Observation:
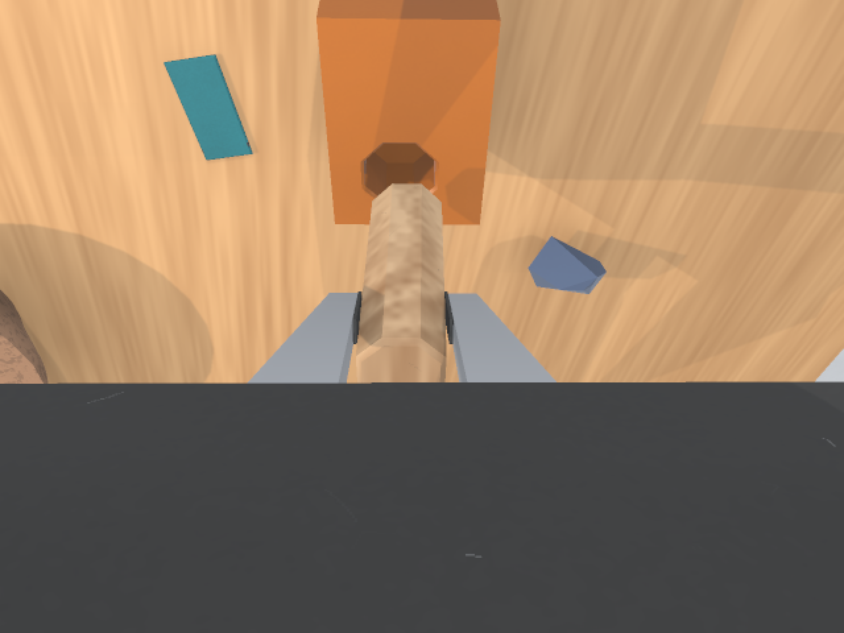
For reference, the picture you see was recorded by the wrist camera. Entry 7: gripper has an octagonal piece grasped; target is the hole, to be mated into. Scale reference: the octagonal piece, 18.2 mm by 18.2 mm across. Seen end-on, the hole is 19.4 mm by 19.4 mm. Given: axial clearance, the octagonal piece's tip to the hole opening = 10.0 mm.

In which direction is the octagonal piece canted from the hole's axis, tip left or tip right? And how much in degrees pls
Right, 1°

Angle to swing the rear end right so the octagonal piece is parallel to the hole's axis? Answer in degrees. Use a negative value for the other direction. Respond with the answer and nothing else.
1

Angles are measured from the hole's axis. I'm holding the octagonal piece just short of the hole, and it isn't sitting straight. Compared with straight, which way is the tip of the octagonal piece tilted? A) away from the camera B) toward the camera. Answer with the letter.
A

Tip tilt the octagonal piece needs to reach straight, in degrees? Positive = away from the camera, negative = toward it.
-5°

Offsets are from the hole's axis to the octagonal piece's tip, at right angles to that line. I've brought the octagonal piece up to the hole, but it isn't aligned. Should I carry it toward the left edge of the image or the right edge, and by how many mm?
The left edge, 1.9 mm

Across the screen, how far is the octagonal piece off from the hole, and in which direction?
1.9 mm to the right

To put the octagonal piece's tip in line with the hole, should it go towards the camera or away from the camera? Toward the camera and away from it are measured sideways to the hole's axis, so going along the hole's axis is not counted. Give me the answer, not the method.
Towards

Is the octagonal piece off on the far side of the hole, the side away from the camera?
Yes

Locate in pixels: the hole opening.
[399, 175]

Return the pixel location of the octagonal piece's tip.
[407, 211]

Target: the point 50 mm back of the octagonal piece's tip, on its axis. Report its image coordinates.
[402, 340]

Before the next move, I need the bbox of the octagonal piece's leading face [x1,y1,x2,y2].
[377, 185, 437, 236]

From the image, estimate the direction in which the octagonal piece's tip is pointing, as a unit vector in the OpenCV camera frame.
[0.00, -0.66, 0.75]

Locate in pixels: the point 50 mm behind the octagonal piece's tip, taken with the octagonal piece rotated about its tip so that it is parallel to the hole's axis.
[407, 355]

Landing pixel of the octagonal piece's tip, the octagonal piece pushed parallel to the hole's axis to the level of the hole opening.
[406, 188]
